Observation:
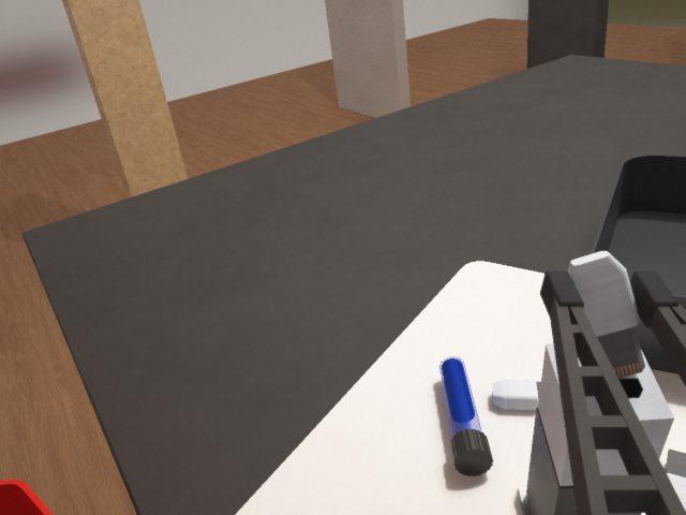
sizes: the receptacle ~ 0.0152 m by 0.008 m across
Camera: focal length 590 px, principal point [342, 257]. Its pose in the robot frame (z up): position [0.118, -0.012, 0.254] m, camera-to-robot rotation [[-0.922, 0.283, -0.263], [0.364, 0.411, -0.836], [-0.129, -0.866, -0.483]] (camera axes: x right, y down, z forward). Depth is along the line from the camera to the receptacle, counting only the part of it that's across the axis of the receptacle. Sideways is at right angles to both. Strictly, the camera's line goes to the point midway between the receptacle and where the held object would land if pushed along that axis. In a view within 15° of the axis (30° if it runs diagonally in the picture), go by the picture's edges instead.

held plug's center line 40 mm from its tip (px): [591, 263]
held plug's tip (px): [622, 371]

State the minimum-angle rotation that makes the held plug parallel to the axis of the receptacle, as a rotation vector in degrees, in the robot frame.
[-29, -3, 3]

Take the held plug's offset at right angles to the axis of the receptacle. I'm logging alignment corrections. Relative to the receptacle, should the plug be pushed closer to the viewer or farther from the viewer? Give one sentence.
It should be pushed closer to the viewer.

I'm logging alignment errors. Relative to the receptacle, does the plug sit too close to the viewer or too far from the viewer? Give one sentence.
It sits too far from the viewer.

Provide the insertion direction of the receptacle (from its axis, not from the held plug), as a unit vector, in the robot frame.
[-0.07, -0.16, -0.98]
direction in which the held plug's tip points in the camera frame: [0.35, 0.92, 0.20]

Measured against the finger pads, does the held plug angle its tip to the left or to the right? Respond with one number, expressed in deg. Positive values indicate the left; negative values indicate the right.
-20
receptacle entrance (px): [618, 388]

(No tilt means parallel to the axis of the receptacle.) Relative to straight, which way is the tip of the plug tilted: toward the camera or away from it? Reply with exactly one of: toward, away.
toward

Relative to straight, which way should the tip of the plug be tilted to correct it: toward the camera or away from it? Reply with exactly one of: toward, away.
away

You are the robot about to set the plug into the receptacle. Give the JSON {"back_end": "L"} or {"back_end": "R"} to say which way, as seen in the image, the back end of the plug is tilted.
{"back_end": "L"}

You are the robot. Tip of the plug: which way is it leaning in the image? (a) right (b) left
a

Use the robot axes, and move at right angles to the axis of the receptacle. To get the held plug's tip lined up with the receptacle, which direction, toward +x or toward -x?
+x
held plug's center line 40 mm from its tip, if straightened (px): [645, 284]
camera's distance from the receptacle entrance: 22.2 cm
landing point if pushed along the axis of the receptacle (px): [621, 378]
